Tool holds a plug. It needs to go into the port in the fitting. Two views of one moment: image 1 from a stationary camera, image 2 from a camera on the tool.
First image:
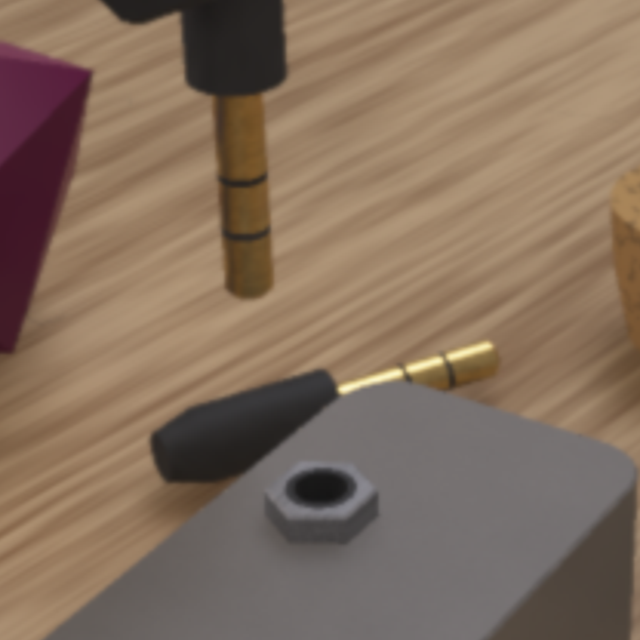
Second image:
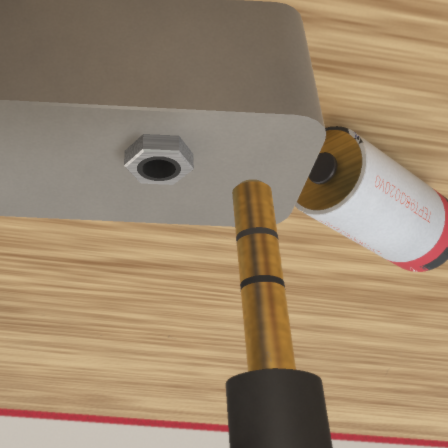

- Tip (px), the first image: (249, 292)
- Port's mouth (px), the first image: (320, 488)
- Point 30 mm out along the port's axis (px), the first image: (309, 276)
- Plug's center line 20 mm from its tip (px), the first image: (241, 151)
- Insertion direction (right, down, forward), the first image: [0.02, 0.85, 0.53]
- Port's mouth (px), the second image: (158, 168)
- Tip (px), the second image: (251, 186)
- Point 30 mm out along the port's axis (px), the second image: (157, 315)
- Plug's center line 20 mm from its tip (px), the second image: (264, 307)
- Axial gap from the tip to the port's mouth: 15.7 mm
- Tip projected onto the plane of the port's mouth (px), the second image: (243, 111)
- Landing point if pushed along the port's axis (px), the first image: (257, 395)
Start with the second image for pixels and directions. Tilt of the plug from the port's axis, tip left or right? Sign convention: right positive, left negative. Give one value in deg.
-0.4
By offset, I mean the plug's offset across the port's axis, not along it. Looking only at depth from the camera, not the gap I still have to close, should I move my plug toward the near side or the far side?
Toward the far side.
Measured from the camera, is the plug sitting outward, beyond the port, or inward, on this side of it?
Inward
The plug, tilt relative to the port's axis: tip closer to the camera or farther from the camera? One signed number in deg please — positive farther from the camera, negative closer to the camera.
0.0
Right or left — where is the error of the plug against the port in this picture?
Right
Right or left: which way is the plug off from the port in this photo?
It's off to the right.
